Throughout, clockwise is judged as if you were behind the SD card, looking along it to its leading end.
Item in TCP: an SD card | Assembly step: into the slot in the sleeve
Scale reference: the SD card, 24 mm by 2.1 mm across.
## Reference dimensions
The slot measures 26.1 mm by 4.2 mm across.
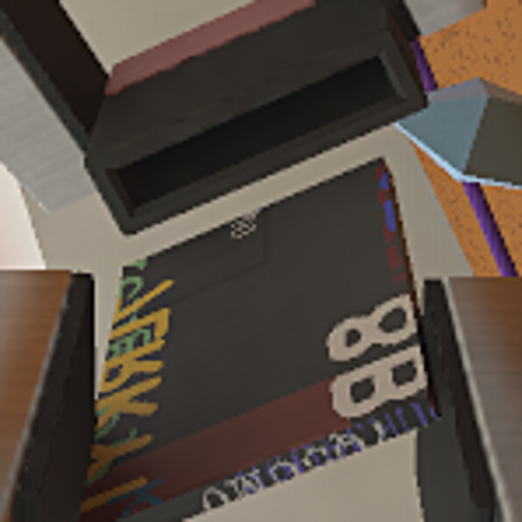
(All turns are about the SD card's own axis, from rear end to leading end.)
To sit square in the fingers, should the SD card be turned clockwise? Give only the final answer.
yes
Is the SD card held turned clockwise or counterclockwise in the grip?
counterclockwise
